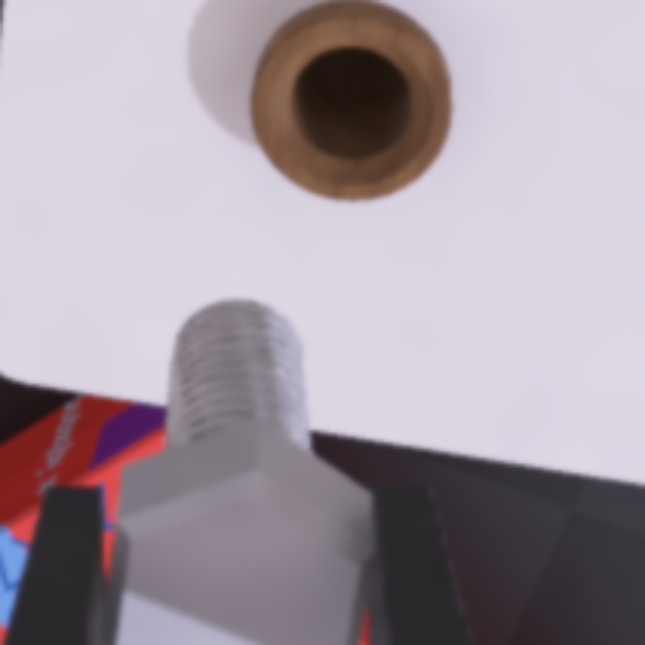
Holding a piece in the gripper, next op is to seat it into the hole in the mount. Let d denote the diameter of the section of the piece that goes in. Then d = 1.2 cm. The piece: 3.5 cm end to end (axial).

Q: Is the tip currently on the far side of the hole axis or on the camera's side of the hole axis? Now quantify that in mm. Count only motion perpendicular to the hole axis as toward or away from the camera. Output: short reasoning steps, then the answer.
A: Tip at (237, 354), hole at (350, 111)
Gap along the axis ≈ 27.1 mm
Pushed straight in, it lands at (259, 222)
Its miss has a component of 122.1 px away from the camera
Scale that way ≈ 9.15 px/mm
Offset = 122.1 / 9.15 = 13.3 mm
Answer: Far side, 13.3 mm
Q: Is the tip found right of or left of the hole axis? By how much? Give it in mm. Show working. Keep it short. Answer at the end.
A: Tip at (237, 354), hole at (350, 111)
Gap along the axis ≈ 27.1 mm
Pushed straight in, it lands at (259, 222)
Its miss has a component of 75.9 px left
Scale that way ≈ 9.97 px/mm
Offset = 75.9 / 9.97 = 7.6 mm
Answer: Left, 7.6 mm
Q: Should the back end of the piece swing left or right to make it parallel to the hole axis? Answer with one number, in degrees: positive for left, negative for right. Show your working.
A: Tip at (237, 354)
30 mm back along its center line: (237, 565)
If it were straight, that would be at (202, 558)
The difference has a component of 35.4 px right
At about 13.61 px/mm, that's 35.4 / 13.61 = 2.6 mm
Its back end leans asin(2.6 / 30) = 5° that way, so its tip points left
Answer: 5
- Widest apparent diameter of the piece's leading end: 130 px
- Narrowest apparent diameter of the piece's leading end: 114 px
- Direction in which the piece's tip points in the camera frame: [0.00, -0.32, 0.95]
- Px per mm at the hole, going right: 10.1
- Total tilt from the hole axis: 5 degrees
